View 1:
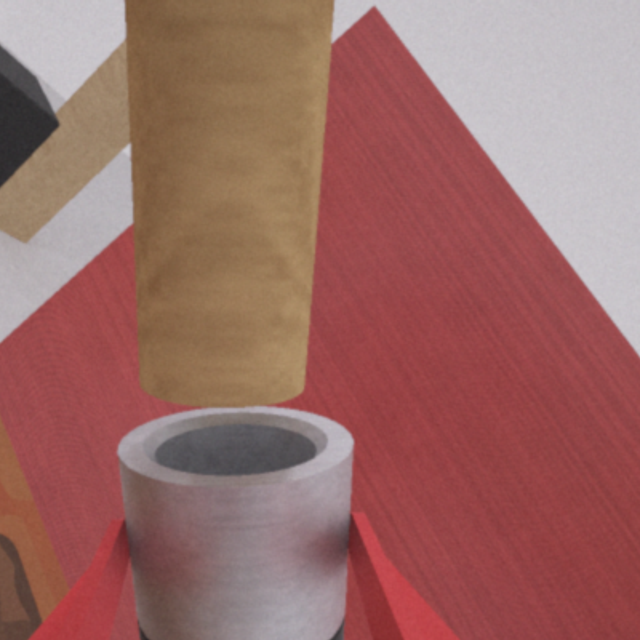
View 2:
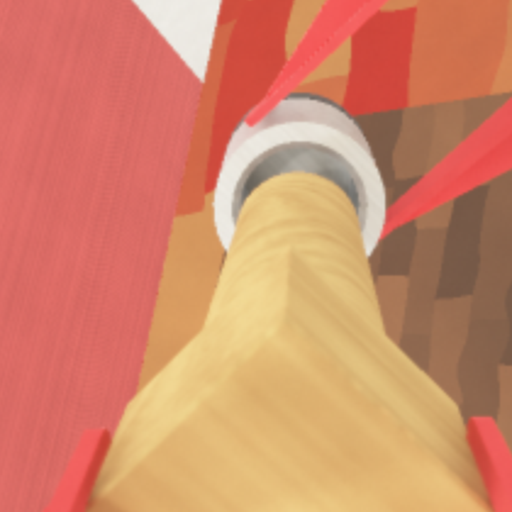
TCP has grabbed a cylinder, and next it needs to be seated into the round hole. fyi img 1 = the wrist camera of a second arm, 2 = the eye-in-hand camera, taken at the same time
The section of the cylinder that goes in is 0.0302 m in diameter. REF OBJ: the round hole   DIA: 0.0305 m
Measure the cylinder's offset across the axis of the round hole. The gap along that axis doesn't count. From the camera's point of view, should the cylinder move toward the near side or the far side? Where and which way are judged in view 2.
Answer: Toward the near side.
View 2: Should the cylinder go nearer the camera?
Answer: Yes
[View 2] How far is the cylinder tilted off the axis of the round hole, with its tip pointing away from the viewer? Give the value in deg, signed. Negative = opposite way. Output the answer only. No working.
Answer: 3.7
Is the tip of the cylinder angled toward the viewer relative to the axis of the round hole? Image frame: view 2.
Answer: no
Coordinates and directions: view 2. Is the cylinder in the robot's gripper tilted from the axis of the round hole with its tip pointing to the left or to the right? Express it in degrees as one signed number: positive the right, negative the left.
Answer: 1.0
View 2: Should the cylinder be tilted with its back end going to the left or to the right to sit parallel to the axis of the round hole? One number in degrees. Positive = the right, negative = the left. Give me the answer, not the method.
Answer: 1.0
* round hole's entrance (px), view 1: [234, 439]
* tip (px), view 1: [222, 382]
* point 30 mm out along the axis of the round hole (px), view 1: [229, 270]
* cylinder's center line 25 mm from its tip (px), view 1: [224, 236]
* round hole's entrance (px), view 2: [299, 210]
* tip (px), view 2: [297, 234]
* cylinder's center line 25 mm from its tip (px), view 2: [296, 260]
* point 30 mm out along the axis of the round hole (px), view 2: [301, 246]
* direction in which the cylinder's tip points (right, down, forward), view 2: [0.04, -0.39, 0.92]
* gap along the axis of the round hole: 10.4 mm
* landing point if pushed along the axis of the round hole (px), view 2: [297, 222]
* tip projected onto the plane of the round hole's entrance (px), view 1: [224, 435]
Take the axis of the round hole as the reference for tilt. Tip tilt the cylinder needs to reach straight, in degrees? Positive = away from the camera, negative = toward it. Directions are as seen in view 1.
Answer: -1.6°
